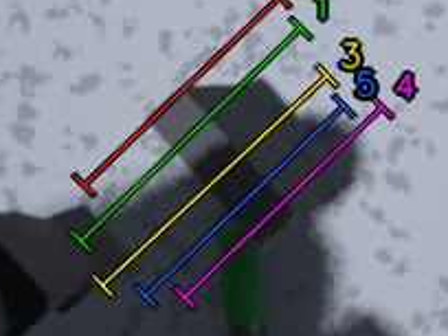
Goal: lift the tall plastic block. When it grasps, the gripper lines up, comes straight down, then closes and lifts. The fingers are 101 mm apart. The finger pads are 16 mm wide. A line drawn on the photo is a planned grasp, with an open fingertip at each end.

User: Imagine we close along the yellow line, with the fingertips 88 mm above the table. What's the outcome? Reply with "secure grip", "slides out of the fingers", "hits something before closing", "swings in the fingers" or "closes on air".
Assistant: closes on air
